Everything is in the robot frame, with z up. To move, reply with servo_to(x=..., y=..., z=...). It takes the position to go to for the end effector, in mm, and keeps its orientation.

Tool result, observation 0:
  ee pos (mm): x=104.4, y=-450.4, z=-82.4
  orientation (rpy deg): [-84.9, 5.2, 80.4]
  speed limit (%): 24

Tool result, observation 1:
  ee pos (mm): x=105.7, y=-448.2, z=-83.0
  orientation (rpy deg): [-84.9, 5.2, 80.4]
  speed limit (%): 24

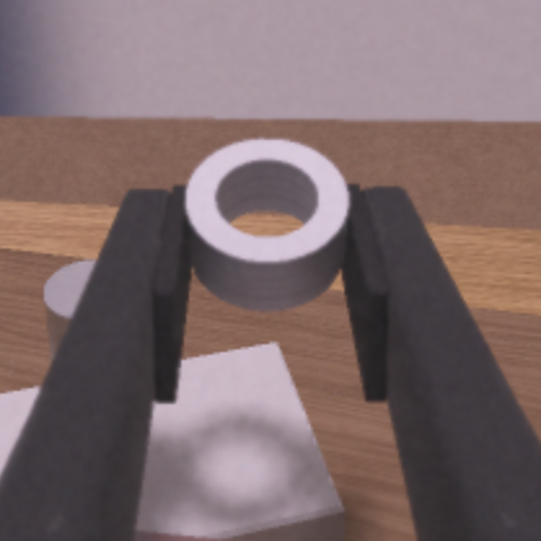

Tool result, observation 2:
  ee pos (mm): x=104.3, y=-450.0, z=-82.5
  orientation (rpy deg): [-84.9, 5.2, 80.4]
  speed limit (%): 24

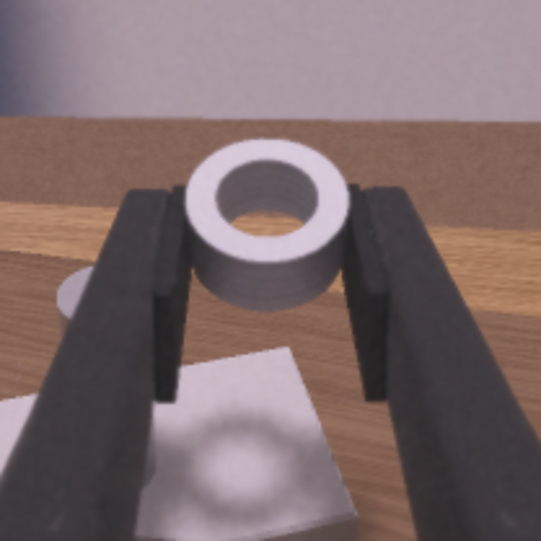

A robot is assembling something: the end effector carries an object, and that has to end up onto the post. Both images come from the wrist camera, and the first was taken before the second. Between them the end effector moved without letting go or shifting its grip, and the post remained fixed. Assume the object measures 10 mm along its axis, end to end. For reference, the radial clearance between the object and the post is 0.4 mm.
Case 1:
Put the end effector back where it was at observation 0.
servo_to(x=104.4, y=-450.4, z=-82.4)
